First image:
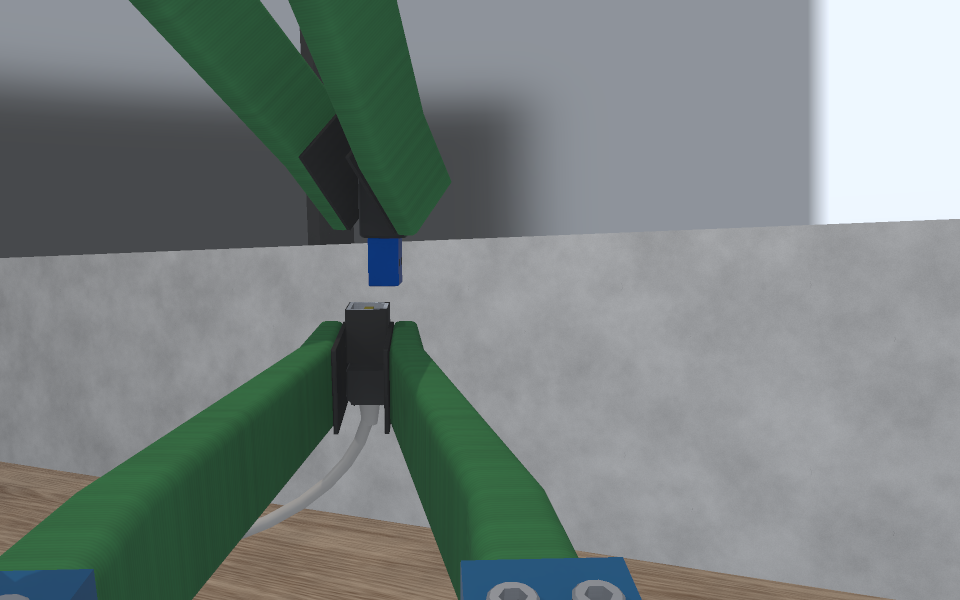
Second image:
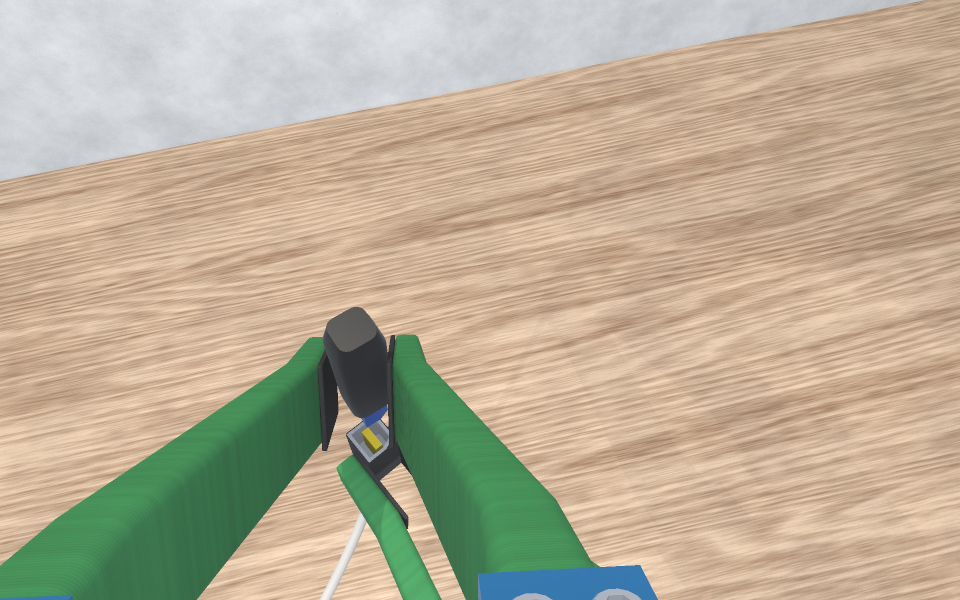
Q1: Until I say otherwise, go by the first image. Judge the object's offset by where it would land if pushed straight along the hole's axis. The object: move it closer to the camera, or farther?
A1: Closer
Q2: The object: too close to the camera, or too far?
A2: Too far
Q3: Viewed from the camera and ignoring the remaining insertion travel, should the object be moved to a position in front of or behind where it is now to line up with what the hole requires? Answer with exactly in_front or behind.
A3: in_front
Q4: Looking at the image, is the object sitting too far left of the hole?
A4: No
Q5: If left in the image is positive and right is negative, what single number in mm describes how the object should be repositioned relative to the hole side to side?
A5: +4.5 mm
